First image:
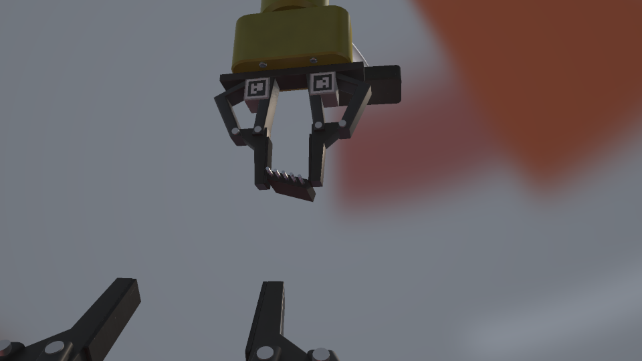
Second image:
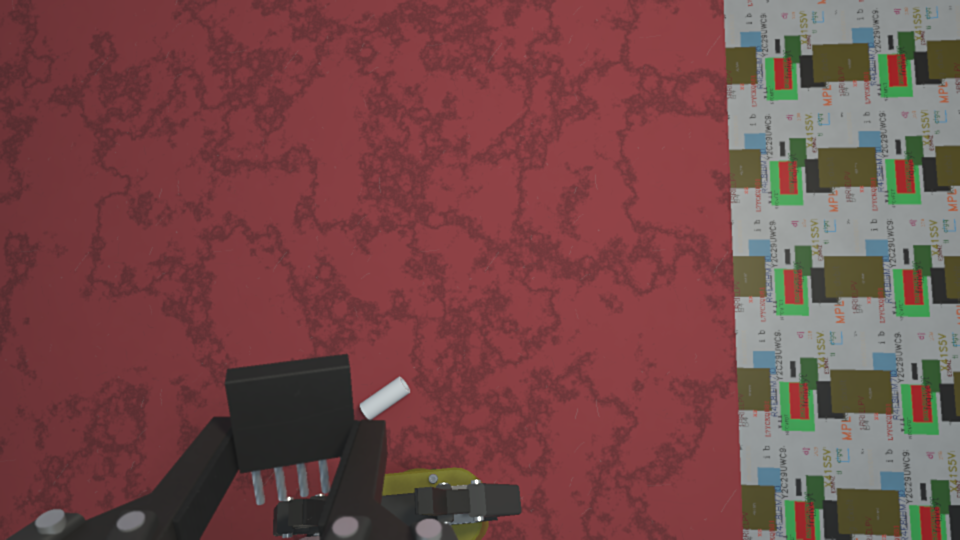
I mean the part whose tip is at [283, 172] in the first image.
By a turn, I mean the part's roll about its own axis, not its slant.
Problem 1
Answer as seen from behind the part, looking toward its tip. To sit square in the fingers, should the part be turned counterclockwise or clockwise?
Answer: Clockwise
